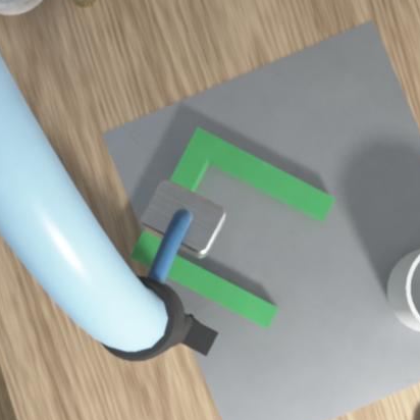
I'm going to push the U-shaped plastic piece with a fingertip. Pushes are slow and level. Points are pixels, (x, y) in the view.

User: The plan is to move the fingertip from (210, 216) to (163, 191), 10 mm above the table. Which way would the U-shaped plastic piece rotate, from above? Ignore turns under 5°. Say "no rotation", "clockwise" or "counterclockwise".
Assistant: no rotation
